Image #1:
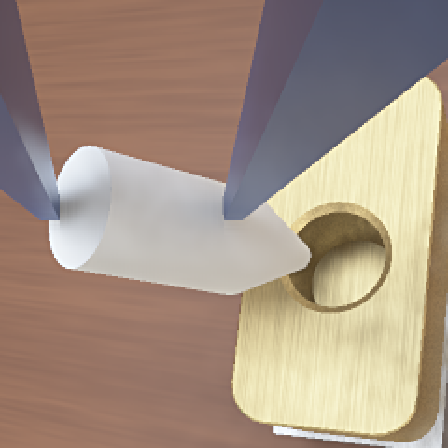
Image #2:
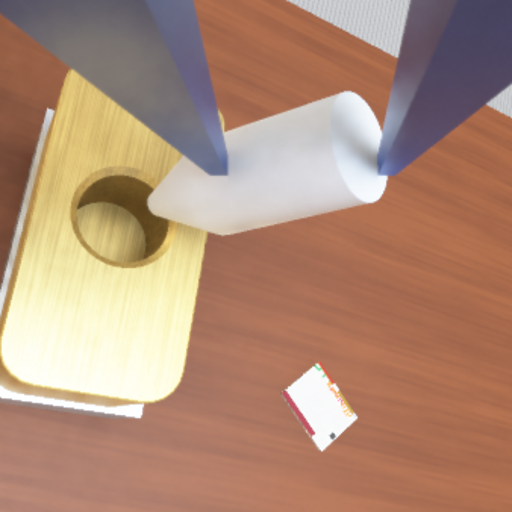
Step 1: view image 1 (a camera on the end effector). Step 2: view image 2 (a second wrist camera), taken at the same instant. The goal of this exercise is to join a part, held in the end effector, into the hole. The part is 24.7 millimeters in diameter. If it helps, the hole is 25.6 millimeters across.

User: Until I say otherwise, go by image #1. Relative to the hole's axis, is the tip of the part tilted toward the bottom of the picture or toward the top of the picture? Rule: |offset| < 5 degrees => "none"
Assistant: none
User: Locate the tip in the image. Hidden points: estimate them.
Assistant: (301, 257)
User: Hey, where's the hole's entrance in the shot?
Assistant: (333, 256)
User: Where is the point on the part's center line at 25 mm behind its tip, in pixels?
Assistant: (226, 240)
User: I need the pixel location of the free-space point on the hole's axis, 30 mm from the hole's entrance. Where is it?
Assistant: (303, 222)
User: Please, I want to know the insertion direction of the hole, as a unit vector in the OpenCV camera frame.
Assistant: [0.43, 0.16, 0.89]
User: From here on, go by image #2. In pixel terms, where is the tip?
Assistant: (156, 204)
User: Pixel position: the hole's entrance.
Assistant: (125, 216)
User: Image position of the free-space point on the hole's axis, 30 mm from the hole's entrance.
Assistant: (153, 183)
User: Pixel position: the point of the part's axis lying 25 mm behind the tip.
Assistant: (225, 185)
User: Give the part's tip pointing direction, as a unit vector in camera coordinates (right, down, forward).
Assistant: [-0.83, 0.13, 0.55]
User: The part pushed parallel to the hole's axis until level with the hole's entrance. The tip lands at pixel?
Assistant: (147, 213)
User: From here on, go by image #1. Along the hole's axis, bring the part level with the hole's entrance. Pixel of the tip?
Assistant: (310, 266)
